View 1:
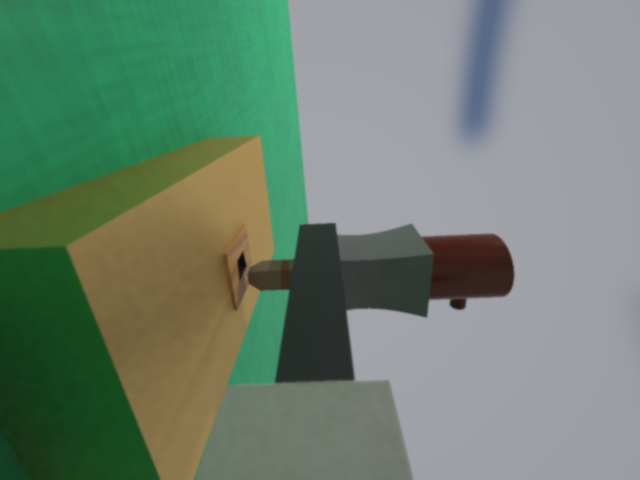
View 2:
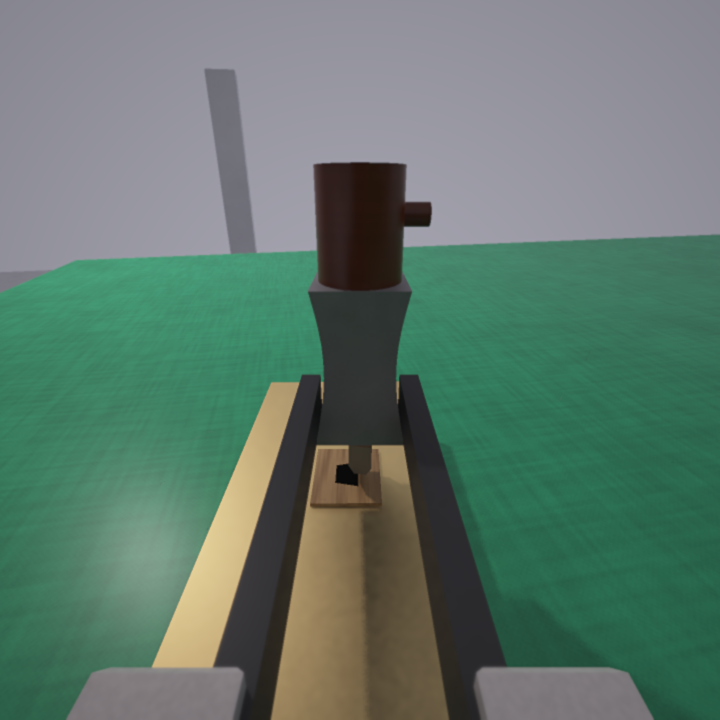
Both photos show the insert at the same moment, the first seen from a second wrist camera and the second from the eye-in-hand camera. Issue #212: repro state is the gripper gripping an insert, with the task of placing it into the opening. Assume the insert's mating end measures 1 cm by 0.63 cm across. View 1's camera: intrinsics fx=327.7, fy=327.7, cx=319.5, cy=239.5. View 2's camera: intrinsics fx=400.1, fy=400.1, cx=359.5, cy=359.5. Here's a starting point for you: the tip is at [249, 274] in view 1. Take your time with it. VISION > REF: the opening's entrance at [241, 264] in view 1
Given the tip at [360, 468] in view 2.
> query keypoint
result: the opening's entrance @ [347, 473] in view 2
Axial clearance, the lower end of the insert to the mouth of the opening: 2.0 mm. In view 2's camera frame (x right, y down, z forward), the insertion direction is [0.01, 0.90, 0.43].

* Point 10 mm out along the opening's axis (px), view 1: [272, 263]
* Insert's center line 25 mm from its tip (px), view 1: [325, 271]
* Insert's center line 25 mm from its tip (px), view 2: [360, 392]
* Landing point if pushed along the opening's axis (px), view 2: [360, 474]
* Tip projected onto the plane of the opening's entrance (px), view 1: [243, 274]
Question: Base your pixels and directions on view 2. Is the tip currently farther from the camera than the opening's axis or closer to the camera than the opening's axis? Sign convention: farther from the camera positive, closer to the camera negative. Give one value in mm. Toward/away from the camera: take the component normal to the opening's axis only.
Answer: -0.3
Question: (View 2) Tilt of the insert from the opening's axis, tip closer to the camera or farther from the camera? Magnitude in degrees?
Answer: 1° closer
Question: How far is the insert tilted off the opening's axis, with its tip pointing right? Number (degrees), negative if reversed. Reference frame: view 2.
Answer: -1
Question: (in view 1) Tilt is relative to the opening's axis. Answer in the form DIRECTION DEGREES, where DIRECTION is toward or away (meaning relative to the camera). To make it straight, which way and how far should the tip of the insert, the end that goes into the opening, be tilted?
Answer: away 2
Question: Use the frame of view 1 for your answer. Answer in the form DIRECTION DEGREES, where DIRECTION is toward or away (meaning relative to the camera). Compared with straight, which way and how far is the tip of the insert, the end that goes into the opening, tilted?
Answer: toward 2
